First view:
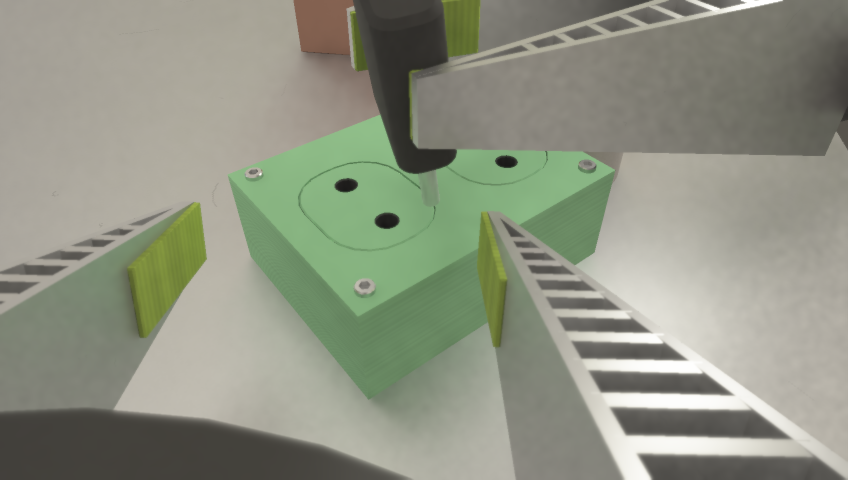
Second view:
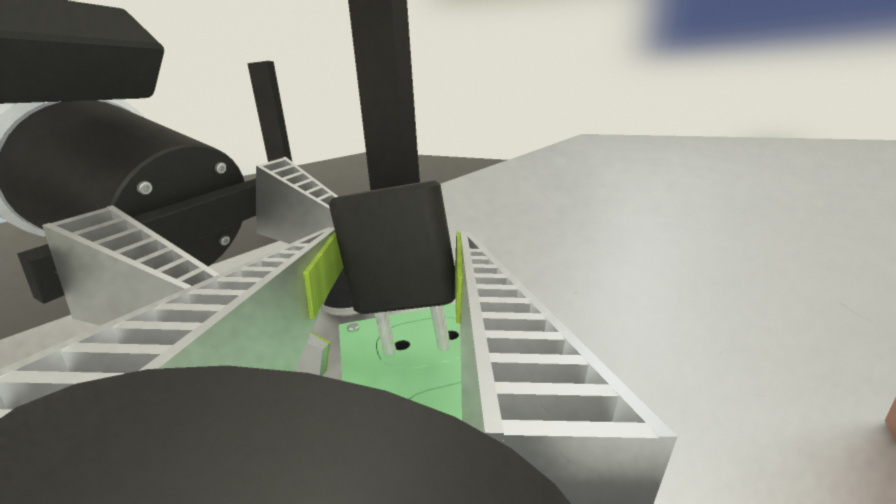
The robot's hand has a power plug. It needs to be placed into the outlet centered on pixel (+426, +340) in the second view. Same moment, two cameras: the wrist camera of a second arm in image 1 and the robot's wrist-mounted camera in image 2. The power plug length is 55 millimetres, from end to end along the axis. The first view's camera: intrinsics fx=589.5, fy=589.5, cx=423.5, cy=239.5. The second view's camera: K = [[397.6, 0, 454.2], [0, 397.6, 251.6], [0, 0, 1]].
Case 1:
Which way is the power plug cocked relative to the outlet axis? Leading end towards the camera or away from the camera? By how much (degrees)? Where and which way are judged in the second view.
10° towards
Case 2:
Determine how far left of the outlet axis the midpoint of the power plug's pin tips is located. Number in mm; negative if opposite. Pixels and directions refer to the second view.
3.7
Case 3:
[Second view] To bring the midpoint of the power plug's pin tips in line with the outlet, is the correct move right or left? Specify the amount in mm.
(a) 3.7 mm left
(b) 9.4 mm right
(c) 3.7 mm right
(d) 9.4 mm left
c
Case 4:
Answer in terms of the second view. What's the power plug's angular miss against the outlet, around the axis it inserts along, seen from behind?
24 degrees clockwise
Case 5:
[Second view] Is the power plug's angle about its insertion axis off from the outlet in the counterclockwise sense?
No.
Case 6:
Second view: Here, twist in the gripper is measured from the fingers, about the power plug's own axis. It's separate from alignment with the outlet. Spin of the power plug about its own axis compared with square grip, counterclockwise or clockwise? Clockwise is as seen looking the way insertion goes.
Clockwise
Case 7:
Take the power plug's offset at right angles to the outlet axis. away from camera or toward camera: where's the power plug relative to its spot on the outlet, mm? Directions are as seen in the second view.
toward camera, 14.6 mm
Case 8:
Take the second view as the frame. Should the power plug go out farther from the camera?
Yes
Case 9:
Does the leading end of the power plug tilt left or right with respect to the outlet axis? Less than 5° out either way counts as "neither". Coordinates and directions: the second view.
Right
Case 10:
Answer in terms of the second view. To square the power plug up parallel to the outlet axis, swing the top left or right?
Right
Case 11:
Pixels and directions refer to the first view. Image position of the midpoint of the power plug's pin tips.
(421, 175)
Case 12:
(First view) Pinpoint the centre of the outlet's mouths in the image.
(365, 202)
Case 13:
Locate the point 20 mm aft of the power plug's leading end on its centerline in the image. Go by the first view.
(412, 115)
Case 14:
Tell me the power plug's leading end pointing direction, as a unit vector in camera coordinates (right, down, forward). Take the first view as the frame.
[0.11, 0.61, 0.79]
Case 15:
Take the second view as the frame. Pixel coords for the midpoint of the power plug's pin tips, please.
(417, 351)
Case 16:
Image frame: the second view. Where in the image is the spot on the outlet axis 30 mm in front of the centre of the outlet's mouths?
(421, 267)
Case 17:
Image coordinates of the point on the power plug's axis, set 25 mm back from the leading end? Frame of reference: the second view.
(402, 280)
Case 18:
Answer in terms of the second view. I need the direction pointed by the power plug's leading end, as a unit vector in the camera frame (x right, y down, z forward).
[0.17, 0.96, 0.22]
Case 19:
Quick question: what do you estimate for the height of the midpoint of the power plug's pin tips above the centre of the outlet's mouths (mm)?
5.8
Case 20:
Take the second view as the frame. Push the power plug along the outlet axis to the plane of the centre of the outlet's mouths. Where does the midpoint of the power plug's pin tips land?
(418, 365)
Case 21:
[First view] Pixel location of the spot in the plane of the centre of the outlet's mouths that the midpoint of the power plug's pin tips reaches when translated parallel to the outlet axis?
(422, 193)
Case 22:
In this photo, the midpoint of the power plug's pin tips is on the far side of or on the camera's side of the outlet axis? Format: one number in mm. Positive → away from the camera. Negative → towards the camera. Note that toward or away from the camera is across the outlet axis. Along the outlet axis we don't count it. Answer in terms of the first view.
2.6
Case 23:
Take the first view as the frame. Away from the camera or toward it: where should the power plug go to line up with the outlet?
Toward it
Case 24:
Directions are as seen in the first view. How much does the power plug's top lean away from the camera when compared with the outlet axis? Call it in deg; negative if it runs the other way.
-10
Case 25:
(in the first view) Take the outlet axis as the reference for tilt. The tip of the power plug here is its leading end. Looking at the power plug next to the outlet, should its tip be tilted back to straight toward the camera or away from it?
Its tip should be tilted back toward the camera.
